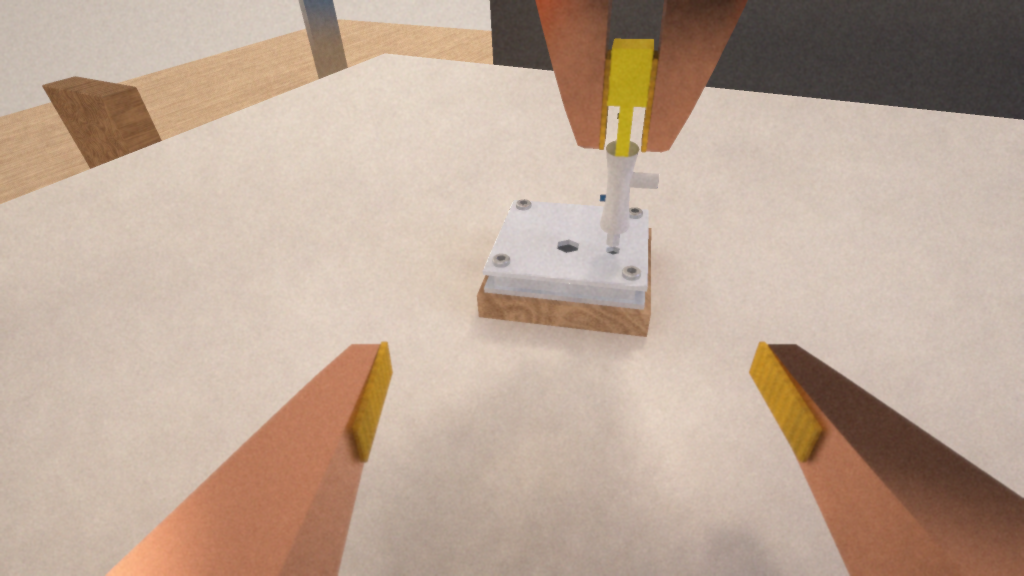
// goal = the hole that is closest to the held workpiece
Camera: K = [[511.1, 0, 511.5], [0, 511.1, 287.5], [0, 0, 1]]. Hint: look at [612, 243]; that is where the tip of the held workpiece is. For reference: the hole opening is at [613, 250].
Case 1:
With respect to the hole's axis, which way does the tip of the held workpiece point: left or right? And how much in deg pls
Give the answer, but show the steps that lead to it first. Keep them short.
Tip at [612, 243]
50 mm back along its center line: [627, 101]
If it were straight, that would be at [627, 101]
The difference has a component of 0.0 px right
At about 3.45 px/mm, that's 0.0 / 3.45 = 0.0 mm
Its top leans asin(0.0 / 50) = 0° that way
Answer: 0°
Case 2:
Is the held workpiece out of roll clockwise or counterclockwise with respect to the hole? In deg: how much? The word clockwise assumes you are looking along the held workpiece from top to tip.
Unclear from this view: probably between 7° clockwise and 23° counterclockwise. I'd look again from closer, or from another side.
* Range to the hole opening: 19.0 cm
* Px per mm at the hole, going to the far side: 1.5
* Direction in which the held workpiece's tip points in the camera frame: [0.03, 0.79, 0.62]
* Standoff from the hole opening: 4.0 mm
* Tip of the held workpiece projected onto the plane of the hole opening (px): [611, 252]
